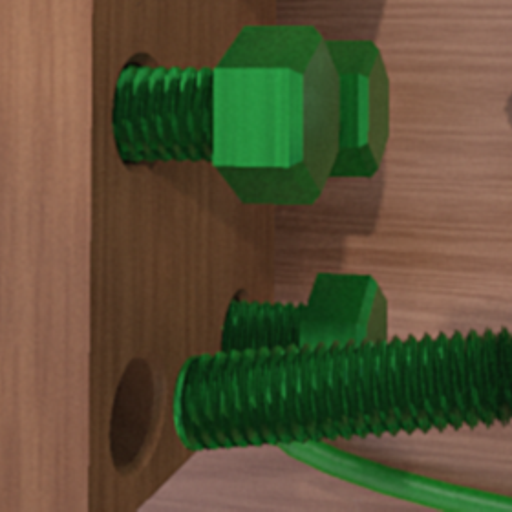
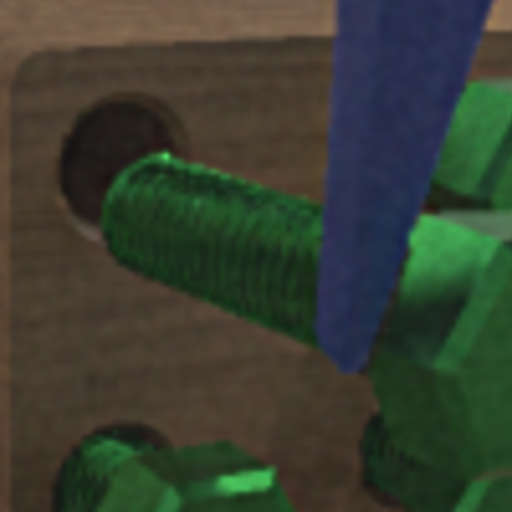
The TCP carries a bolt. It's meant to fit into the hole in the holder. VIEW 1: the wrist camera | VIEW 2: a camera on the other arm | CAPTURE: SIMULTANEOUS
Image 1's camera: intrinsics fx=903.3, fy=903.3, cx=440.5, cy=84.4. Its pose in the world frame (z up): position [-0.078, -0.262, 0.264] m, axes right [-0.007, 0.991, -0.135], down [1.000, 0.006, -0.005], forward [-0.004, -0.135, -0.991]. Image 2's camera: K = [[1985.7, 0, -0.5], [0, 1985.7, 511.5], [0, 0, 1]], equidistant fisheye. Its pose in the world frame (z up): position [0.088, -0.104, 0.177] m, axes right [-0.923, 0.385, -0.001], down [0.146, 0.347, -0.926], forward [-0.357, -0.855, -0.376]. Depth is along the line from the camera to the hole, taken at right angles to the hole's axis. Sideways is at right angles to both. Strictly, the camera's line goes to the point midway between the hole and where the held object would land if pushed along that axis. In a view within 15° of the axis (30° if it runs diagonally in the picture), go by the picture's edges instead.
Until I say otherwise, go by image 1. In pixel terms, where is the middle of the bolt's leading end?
(192, 402)
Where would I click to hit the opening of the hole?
(139, 411)
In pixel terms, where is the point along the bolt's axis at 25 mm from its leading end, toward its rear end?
(335, 390)
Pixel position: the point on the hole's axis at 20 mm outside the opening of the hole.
(257, 418)
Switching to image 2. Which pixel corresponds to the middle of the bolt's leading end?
(149, 214)
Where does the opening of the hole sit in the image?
(123, 168)
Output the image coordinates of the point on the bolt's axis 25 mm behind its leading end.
(270, 257)
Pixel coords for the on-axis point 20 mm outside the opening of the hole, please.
(196, 201)
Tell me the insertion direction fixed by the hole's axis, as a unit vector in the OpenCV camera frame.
[-0.39, -0.35, 0.86]
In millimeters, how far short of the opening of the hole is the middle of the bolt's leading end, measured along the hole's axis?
7.0 mm
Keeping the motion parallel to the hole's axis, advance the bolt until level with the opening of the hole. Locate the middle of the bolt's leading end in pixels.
(125, 202)
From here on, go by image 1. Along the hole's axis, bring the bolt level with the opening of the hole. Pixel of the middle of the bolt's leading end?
(152, 400)
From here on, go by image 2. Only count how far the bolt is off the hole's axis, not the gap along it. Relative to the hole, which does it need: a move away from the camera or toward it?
toward
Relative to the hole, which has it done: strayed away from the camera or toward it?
away
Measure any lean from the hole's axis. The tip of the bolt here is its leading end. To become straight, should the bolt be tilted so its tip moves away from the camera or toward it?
It should be tilted so its tip moves away from the camera.
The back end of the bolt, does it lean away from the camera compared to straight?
Yes
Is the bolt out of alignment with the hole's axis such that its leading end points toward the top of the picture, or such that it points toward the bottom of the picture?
down
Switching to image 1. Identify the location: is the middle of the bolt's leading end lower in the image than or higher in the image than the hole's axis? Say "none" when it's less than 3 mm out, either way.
none
